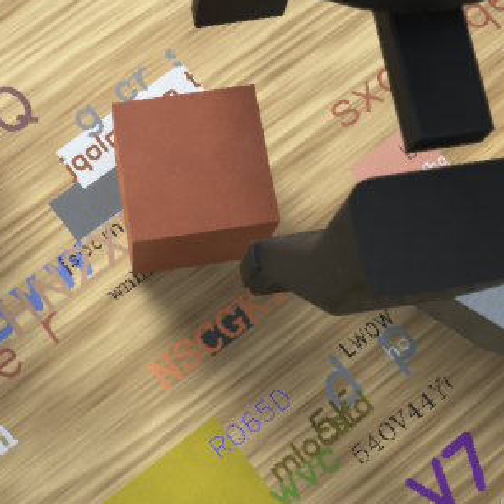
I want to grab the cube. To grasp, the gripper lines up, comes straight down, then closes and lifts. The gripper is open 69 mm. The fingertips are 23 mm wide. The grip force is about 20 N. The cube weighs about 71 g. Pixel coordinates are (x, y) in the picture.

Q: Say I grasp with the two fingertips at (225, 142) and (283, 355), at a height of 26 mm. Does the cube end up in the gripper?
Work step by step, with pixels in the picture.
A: Way in: a finger hits the cube at (186, 109).
Answer: No
